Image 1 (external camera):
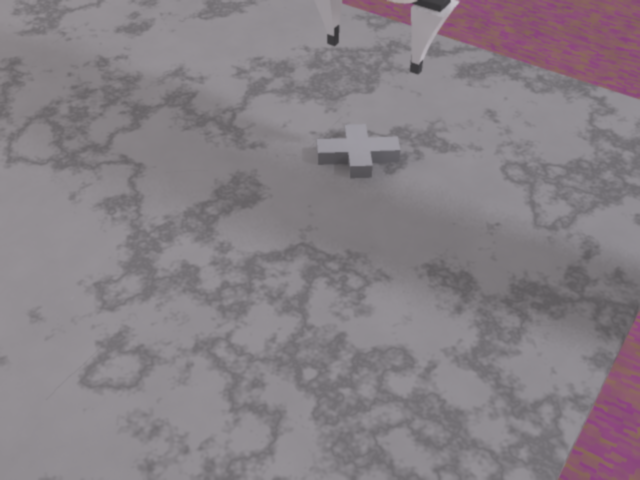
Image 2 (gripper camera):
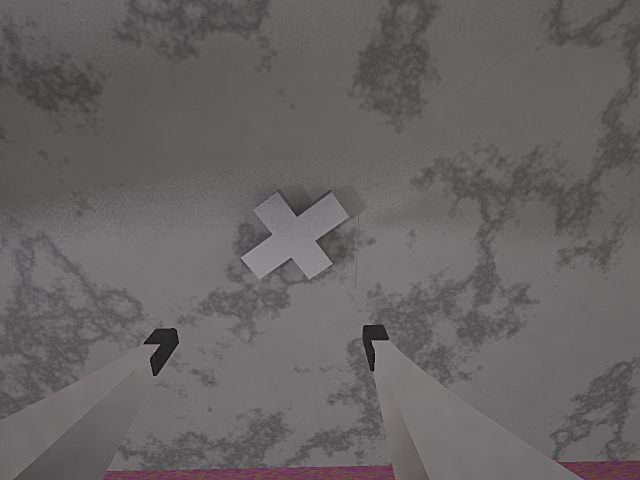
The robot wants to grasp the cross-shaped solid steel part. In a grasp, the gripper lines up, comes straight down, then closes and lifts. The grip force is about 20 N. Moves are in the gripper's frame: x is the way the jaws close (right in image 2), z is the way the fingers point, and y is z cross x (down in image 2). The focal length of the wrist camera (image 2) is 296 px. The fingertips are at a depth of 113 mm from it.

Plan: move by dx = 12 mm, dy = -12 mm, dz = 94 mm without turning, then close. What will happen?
It's held firmly, and lifts cleanly.

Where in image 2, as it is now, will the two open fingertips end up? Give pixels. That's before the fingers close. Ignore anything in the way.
[254, 233] and [358, 232]

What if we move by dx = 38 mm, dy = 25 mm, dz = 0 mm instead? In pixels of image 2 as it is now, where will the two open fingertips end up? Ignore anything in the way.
[282, 385] and [452, 382]

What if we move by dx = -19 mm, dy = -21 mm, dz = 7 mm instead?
[128, 276] and [313, 274]

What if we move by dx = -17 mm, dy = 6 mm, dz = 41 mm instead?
[180, 296] and [316, 294]

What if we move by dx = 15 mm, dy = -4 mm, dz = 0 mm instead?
[216, 325] and [401, 321]
